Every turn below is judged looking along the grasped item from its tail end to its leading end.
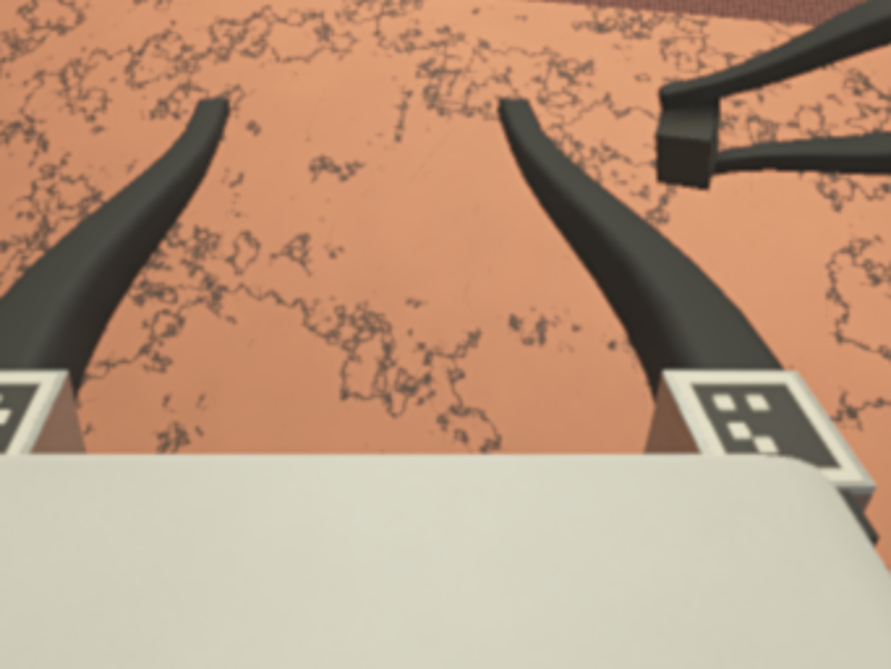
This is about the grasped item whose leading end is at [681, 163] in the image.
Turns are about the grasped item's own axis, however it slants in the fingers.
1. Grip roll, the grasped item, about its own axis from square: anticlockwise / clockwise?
Anticlockwise
